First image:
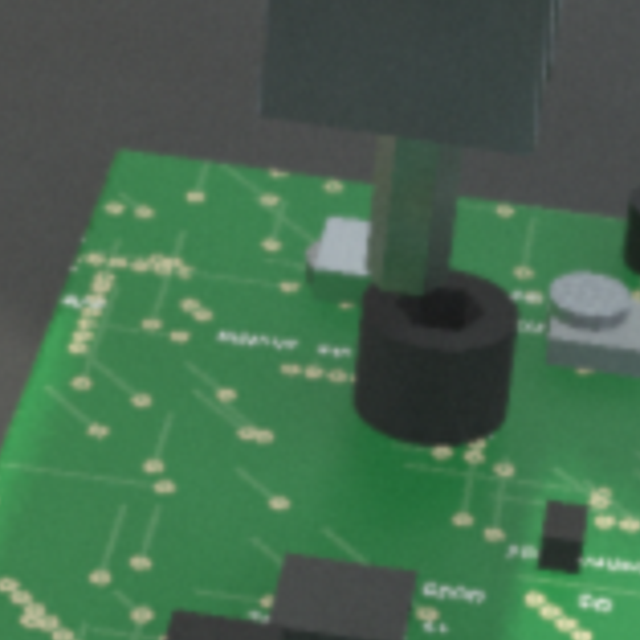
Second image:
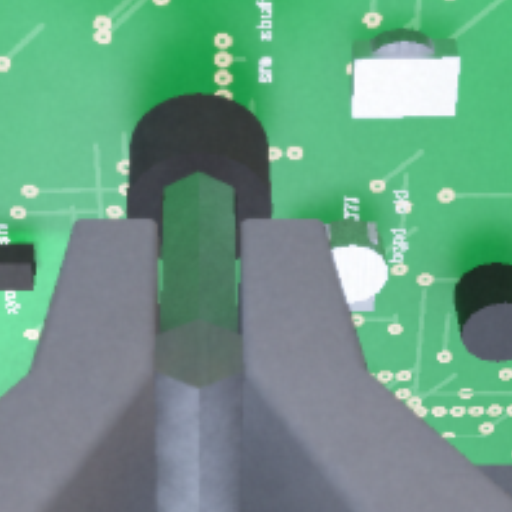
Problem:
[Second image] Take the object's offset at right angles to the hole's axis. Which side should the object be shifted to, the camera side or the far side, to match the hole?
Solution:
The far side, 3.0 mm.
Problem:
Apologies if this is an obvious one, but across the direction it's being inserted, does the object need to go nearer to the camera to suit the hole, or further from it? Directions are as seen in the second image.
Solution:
further
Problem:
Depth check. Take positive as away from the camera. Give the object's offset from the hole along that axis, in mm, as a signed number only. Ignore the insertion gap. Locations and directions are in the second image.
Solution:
-3.0
